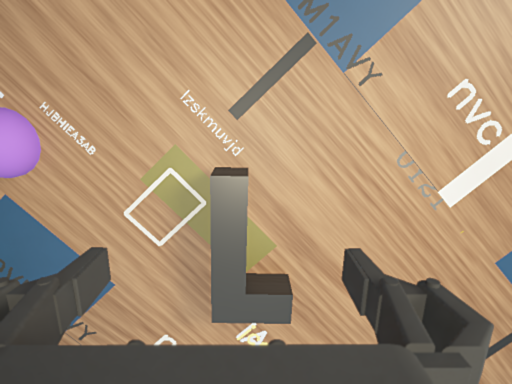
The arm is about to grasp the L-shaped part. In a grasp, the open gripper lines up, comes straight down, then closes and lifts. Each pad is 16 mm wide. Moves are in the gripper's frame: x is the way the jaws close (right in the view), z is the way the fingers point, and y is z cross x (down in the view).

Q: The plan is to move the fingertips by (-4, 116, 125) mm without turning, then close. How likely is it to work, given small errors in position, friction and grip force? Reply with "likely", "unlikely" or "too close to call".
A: too close to call

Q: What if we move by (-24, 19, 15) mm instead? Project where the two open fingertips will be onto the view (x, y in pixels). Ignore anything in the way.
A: (79, 282) and (286, 282)

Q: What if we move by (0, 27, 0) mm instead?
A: (116, 313) and (337, 313)

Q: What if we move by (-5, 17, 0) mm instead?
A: (103, 295) and (329, 296)

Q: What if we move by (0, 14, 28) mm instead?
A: (133, 260) and (325, 261)

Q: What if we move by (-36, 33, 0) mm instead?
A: (42, 323) and (264, 323)

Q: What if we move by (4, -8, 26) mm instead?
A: (136, 226) and (337, 228)

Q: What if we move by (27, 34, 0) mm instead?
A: (173, 325) and (391, 324)
